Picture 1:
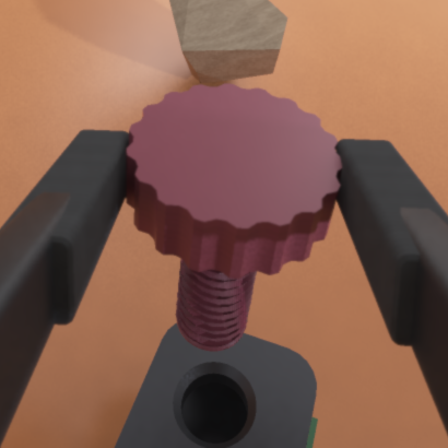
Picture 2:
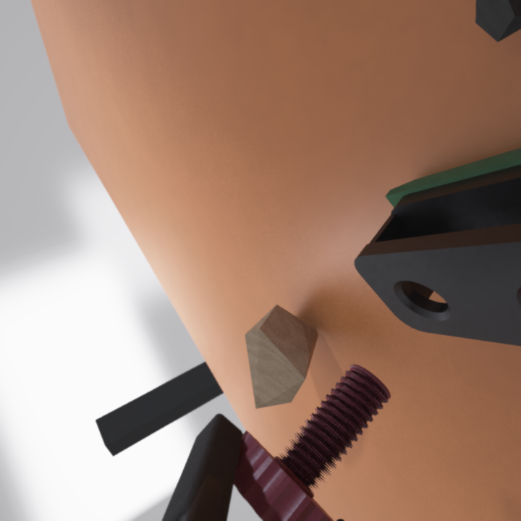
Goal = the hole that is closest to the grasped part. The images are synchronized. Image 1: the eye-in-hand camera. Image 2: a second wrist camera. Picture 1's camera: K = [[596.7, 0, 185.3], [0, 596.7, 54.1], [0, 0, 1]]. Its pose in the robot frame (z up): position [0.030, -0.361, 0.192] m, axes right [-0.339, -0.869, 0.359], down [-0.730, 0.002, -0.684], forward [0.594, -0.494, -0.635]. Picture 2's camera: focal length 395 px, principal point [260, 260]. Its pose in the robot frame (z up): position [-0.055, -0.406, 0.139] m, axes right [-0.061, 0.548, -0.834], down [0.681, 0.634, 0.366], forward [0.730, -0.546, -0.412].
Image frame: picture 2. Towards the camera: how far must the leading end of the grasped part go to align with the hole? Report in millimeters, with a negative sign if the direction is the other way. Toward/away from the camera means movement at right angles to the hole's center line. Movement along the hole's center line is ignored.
2
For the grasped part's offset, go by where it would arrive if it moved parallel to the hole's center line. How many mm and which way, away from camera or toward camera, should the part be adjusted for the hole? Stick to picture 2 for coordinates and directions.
2 mm toward the camera.
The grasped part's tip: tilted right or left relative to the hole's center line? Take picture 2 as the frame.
Right
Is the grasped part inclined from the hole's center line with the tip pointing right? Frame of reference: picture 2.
Yes
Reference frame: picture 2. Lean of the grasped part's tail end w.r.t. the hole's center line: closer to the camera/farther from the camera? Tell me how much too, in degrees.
0°
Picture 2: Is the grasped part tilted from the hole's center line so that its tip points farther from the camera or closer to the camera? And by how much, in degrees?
0°
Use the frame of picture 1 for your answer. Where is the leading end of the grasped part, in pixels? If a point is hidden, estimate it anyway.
[210, 319]
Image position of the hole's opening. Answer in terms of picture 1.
[214, 402]
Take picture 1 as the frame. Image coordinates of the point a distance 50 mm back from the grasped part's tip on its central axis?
[234, 146]
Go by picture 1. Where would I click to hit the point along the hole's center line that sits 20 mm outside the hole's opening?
[214, 359]
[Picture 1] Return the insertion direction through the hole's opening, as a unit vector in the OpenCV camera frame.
[0.02, 0.83, 0.56]
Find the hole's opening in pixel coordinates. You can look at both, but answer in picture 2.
[421, 300]
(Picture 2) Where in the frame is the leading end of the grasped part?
[371, 380]
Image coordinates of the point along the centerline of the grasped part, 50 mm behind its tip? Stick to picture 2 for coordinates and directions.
[267, 509]
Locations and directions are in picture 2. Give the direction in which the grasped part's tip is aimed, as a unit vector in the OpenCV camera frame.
[0.69, -0.67, 0.29]
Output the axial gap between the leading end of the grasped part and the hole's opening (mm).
34 mm
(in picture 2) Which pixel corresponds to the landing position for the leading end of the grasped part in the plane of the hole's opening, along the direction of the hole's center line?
[421, 303]
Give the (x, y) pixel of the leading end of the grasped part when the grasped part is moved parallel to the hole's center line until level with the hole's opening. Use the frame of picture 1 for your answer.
[210, 397]
